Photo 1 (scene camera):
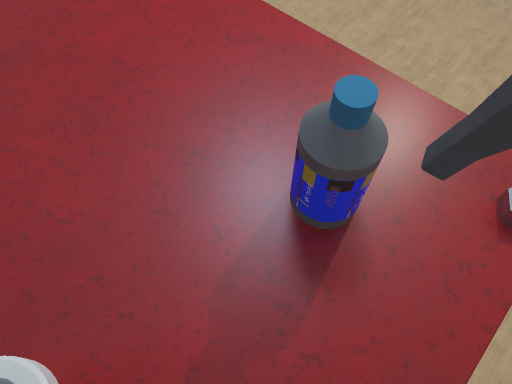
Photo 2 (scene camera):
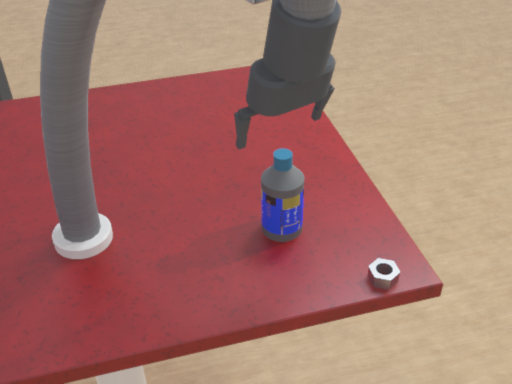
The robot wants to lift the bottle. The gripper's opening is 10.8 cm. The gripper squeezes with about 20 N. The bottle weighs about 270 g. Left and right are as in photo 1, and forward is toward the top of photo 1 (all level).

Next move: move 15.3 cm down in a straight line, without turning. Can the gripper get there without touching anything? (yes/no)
yes
